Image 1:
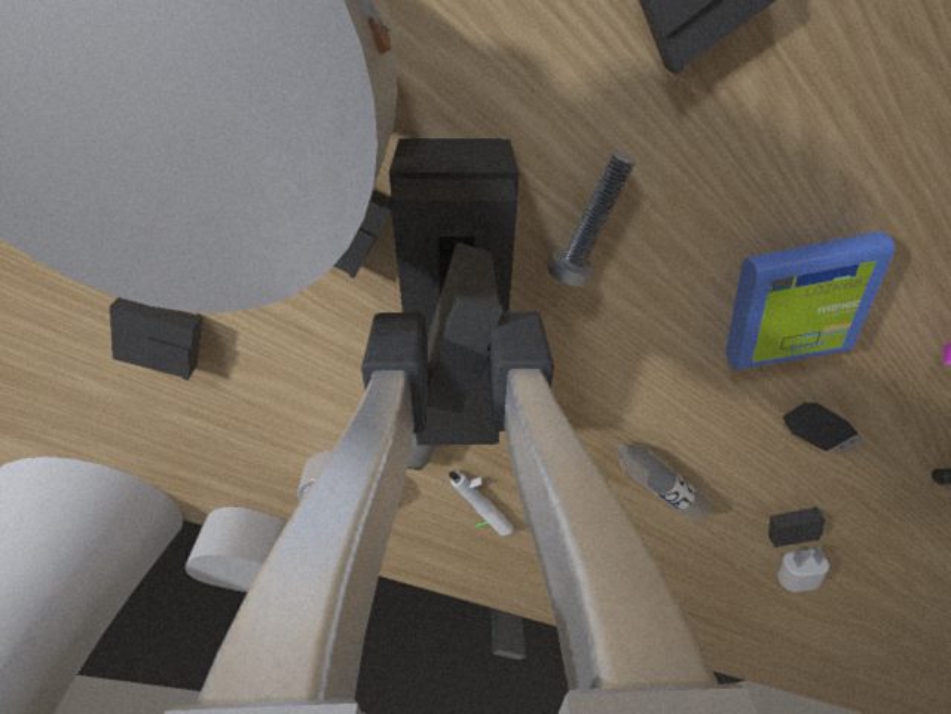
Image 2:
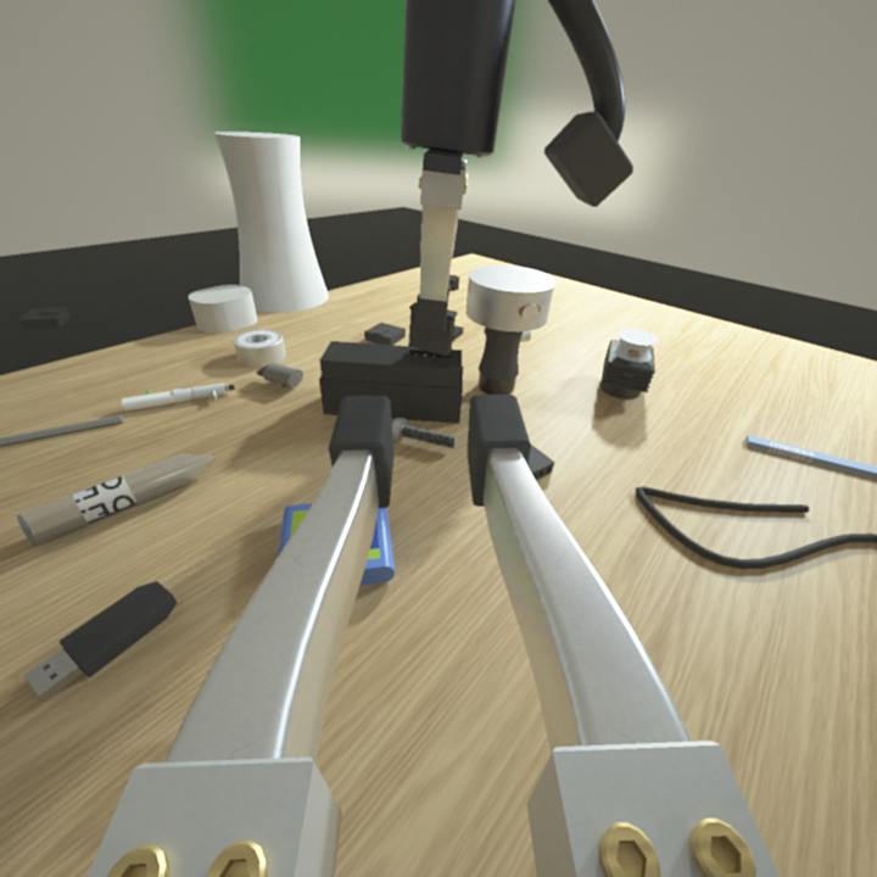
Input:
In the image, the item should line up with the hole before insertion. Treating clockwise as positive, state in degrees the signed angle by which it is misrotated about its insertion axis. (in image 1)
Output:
+17°

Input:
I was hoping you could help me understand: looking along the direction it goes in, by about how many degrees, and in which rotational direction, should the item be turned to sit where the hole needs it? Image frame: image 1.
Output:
17° counterclockwise

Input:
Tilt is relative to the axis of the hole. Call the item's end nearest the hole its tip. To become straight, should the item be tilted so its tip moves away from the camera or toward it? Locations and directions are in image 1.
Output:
It should be tilted so its tip moves toward the camera.

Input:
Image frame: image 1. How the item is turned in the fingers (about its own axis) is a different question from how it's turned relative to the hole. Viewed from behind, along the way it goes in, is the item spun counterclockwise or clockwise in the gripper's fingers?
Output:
clockwise

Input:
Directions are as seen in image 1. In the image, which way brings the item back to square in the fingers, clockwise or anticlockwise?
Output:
anticlockwise
